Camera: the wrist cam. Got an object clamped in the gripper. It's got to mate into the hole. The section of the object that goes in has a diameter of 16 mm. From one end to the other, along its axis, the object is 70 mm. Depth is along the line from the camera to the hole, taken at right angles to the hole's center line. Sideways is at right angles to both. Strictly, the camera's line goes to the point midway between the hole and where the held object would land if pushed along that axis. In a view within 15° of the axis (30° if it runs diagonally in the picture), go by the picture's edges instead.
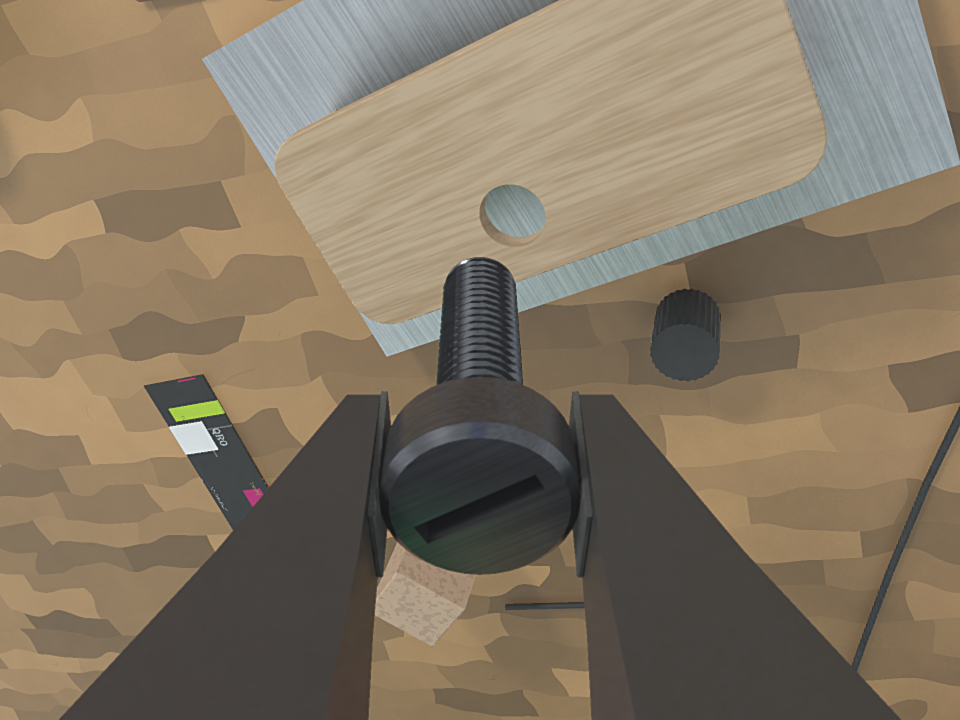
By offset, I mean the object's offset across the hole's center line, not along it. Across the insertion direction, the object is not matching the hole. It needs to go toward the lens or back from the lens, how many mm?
Toward the lens, 1.4 mm.

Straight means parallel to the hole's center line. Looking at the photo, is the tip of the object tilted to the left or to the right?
To the left.

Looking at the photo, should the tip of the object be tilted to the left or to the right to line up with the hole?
To the right.

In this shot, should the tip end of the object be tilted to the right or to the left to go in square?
It should be tilted to the right.

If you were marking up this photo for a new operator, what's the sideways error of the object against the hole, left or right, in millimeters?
Right, 0.7 mm

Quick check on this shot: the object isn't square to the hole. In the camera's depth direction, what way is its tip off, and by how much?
Away from the camera, 6°

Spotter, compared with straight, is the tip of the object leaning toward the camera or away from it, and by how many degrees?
Away from the camera, 6°
